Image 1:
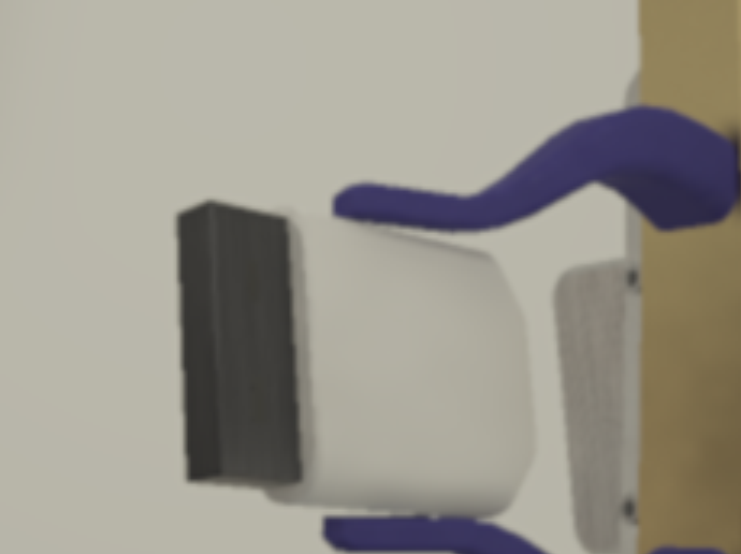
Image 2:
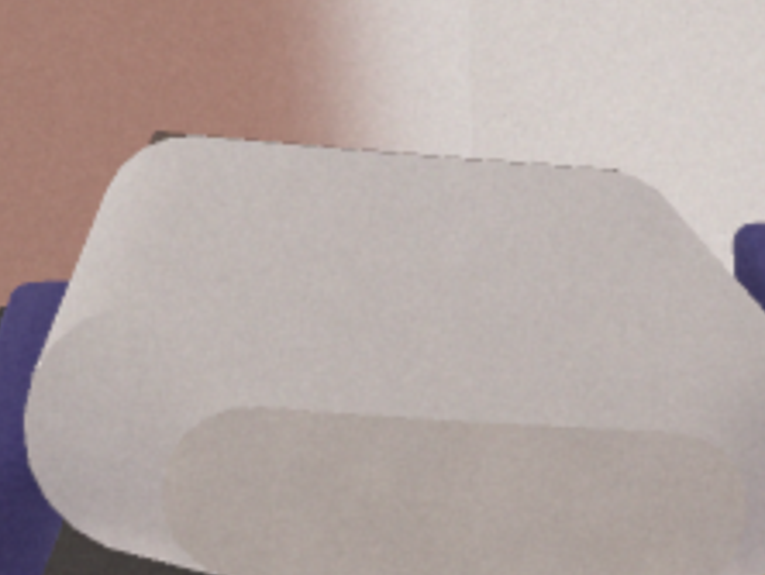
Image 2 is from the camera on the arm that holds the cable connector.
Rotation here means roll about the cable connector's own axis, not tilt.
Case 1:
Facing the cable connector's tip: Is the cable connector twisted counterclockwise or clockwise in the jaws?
counterclockwise

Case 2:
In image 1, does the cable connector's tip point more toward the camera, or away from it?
toward
